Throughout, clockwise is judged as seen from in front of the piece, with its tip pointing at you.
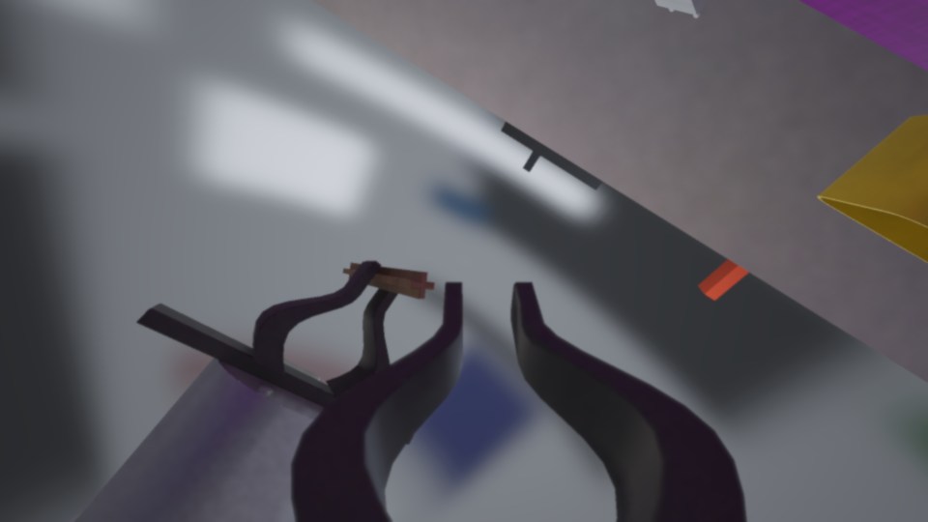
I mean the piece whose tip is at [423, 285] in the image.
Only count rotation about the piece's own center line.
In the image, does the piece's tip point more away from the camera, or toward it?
Toward

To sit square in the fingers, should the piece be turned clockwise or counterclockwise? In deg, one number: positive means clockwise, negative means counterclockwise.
30.8
